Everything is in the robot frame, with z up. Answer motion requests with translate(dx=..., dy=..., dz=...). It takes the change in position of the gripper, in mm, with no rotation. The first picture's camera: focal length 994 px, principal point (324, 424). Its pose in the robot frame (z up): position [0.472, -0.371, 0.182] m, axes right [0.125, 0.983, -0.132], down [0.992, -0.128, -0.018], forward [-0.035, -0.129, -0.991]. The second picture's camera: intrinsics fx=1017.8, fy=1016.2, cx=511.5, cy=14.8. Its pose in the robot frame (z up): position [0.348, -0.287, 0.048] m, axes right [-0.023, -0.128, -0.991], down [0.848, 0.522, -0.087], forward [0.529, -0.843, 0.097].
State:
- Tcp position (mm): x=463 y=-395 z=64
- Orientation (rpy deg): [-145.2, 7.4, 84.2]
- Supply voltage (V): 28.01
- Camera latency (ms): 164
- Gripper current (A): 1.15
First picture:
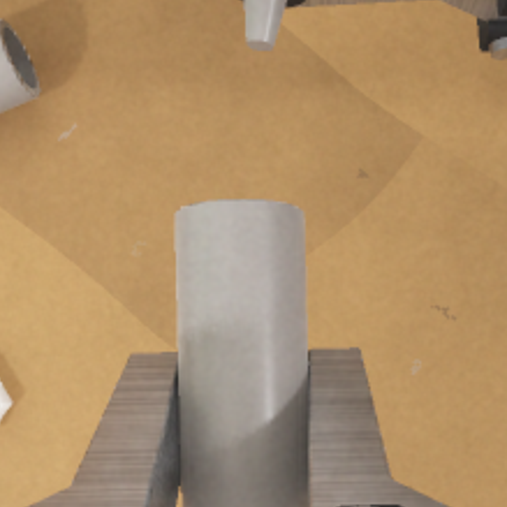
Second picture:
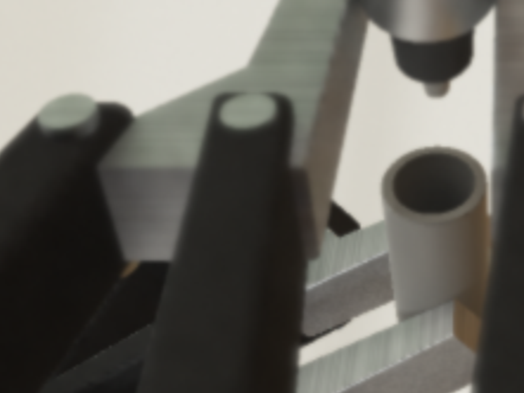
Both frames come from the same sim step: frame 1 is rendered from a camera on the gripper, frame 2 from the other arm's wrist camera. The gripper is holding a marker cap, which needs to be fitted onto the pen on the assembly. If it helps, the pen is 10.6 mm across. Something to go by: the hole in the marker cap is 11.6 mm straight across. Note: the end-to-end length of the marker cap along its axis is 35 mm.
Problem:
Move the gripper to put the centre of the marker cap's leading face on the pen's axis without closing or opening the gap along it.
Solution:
translate(dx=0, dy=0, dz=-1)
